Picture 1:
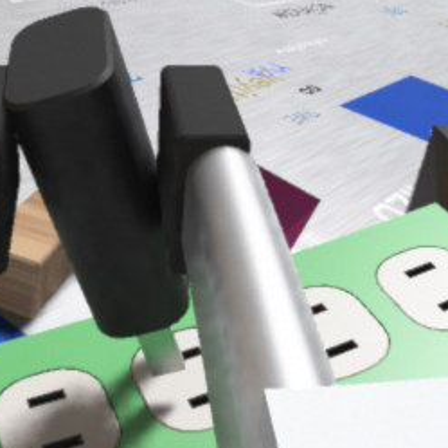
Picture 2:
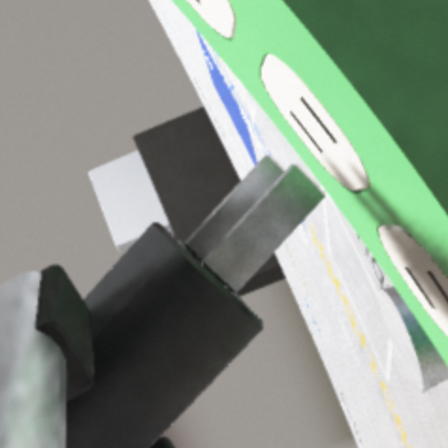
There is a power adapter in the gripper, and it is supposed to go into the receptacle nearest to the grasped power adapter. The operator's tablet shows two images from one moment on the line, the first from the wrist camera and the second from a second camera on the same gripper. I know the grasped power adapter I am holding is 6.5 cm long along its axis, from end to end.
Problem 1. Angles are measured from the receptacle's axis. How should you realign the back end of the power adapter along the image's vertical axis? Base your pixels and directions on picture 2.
Tilt it up

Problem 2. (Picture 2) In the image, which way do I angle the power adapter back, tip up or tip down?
Tip down

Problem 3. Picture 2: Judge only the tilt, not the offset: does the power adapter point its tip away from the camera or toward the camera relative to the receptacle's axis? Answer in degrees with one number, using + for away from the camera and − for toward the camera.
0

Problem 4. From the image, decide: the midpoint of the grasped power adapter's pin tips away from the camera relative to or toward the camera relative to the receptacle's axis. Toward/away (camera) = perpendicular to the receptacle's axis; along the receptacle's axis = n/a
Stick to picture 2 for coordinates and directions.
Away

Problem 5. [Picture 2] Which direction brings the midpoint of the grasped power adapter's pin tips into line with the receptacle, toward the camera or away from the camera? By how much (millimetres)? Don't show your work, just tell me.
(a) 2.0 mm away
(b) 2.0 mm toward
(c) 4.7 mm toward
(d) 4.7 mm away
c

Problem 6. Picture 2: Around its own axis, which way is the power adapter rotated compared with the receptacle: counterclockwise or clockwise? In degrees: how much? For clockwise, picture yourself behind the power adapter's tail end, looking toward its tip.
Clockwise, 16°

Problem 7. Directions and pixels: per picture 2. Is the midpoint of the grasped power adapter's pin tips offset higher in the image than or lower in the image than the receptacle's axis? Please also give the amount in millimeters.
Lower, 3.8 mm

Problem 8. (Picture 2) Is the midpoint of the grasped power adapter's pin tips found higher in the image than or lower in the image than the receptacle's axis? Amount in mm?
Lower, 3.8 mm
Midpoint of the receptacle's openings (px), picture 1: (195, 376)
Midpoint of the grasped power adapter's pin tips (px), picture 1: (166, 347)
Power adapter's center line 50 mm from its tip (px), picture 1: (87, 132)
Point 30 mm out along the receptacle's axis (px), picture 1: (184, 252)
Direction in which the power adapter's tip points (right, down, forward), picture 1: [0.30, 0.81, 0.49]
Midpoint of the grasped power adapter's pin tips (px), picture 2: (296, 172)
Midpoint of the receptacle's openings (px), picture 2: (312, 126)
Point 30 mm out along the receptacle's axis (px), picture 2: (142, 256)
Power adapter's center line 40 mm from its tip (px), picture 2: (110, 373)
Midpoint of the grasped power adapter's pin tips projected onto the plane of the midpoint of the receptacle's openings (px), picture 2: (323, 151)
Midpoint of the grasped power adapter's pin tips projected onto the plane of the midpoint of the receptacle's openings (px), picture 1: (168, 366)
